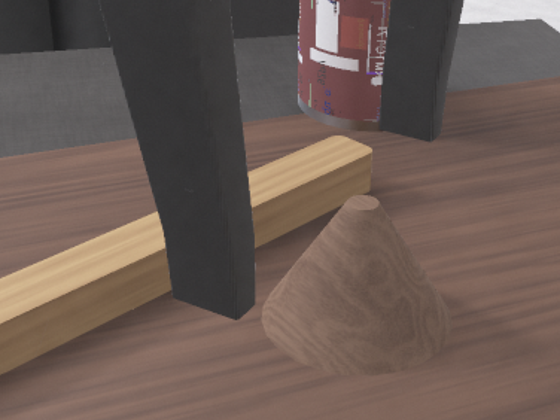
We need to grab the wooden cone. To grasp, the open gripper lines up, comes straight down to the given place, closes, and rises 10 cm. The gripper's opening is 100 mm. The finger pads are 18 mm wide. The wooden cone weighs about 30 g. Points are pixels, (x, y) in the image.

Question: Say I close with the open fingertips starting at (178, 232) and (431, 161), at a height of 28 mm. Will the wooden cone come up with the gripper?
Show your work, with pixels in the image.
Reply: Way in: clear.
Between the pads: nothing. They close 11 mm to the side of it.
Answer: No.
